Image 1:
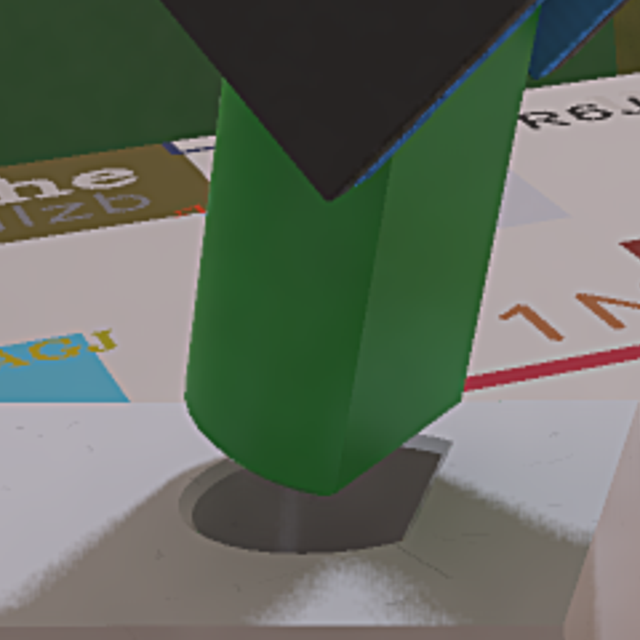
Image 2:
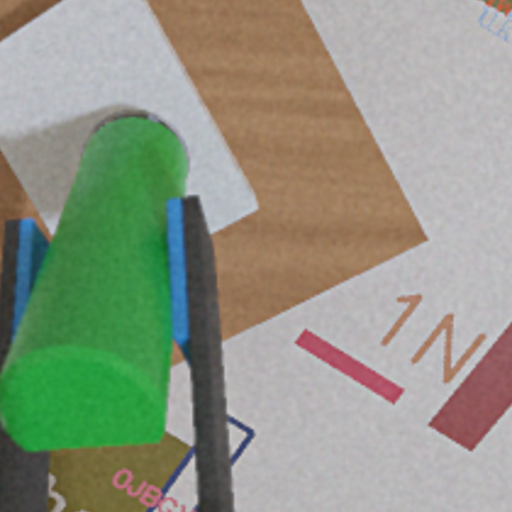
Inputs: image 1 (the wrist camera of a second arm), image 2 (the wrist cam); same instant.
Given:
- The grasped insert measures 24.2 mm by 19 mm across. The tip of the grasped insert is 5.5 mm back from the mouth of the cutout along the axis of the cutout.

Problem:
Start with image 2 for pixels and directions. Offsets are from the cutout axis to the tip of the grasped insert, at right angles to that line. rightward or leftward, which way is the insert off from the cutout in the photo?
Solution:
rightward
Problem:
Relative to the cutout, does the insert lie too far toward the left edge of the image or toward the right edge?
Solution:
It lies too far toward the right edge.
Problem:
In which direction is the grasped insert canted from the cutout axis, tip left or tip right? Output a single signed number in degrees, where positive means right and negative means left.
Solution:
-1
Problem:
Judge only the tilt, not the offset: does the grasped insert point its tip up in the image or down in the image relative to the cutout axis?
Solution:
Up
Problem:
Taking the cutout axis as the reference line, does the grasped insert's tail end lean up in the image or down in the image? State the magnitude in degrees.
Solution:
Down, 19°
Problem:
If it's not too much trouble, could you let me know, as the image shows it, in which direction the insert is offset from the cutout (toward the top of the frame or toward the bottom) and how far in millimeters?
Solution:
Toward the top of the frame, 1 mm
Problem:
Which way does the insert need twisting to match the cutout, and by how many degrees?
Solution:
Counterclockwise, 21°
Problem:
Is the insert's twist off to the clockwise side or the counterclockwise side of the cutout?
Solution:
clockwise
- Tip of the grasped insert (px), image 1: (329, 422)
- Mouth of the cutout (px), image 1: (337, 489)
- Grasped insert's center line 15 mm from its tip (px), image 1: (354, 270)
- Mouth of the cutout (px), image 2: (134, 165)
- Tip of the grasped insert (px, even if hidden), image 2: (135, 164)
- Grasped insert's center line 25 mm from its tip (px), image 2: (123, 218)
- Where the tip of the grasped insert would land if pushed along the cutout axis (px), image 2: (138, 162)
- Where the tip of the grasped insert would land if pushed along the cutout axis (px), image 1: (337, 483)
